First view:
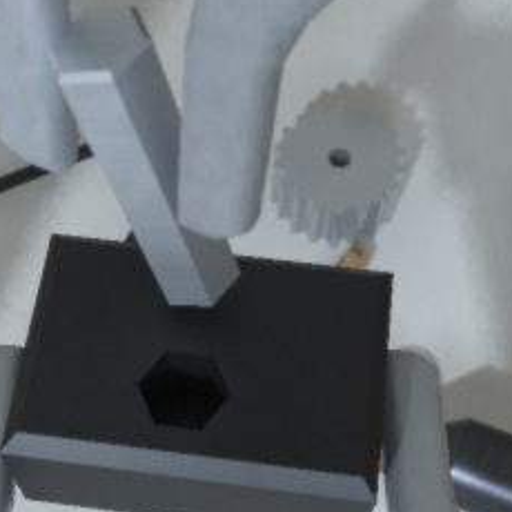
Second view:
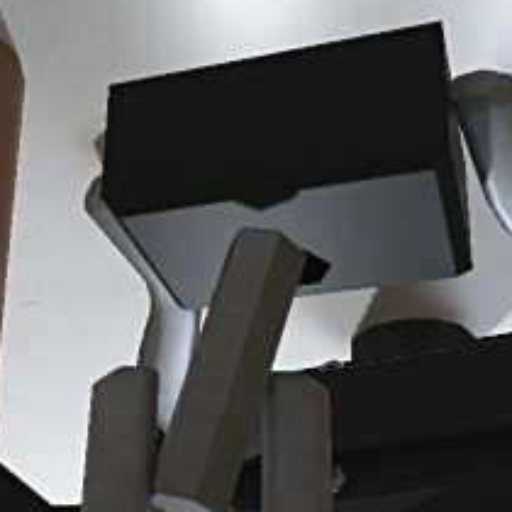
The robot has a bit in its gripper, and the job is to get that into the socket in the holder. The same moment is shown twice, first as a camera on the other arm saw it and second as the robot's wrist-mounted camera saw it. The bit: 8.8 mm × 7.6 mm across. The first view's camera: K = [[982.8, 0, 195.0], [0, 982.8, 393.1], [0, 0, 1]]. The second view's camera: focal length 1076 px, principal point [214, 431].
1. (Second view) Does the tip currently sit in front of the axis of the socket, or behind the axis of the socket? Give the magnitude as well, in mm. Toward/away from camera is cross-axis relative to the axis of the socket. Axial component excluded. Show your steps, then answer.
The second view: tip at [269, 246], socket at [293, 269]
The first view: tip at [199, 276], socket at [183, 389]
Let g be the gap along the axis, d the offset away from the second view's camera, and s the offset to the right in the second view
s ≈ -2.7 mm
In the second view it looks -2.4 mm out along the axis: 0.87 g + 0.5 d + 0.01 s = -2.4
In the first view it looks 11.2 mm out along the axis: 0.41 g - 0.82 d - 0.4 s = 11.2
Solving: g = 3.4 mm, d = -10.6 mm
Answer: 10.6 mm in front
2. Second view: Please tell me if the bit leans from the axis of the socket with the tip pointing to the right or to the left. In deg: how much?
15° right
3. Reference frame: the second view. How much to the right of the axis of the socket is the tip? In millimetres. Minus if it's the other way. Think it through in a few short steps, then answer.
Tip at [269, 246], socket at [293, 269]
Gap along the axis ≈ 3.3 mm
Pushed straight in, it lands at [269, 219]
Its miss has a component of 23.9 px to the left
Scale that way ≈ 8.92 px/mm
Offset = 23.9 / 8.92 = 2.7 mm
Answer: -2.7
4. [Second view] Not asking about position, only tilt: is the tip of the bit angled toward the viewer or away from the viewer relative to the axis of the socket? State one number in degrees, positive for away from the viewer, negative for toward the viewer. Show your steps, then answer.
If it were straight, the bit would be seen about 59° from end-on
It's seen about 60° from end-on
Its tail end leans 60 - 59 = 1° away from the viewer, so its tip points toward the viewer
Answer: -1
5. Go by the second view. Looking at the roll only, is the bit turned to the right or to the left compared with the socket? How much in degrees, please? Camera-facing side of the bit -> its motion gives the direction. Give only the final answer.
2° right
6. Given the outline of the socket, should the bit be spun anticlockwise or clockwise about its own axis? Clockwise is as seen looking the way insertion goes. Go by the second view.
anticlockwise
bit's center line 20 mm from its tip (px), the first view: [138, 137]
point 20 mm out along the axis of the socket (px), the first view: [177, 288]
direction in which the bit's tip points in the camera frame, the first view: [0.26, 0.48, 0.84]
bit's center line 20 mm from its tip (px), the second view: [214, 413]
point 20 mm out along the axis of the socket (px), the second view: [293, 428]
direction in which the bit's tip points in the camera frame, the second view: [0.29, -0.90, 0.33]
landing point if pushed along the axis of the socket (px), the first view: [200, 293]
